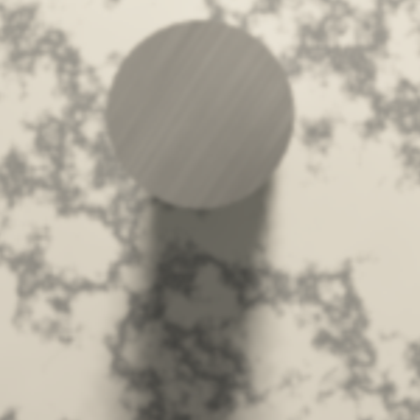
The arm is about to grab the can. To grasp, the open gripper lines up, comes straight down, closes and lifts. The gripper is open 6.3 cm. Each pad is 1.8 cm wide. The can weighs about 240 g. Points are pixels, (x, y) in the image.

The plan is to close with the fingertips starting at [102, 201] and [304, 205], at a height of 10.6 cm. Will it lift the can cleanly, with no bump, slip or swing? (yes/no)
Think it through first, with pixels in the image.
Way in: clear.
The fingers overlap it by 2.8 cm from their tips.
They meet a corner or a slope.
That's too steep for friction to hold.
Answer: no
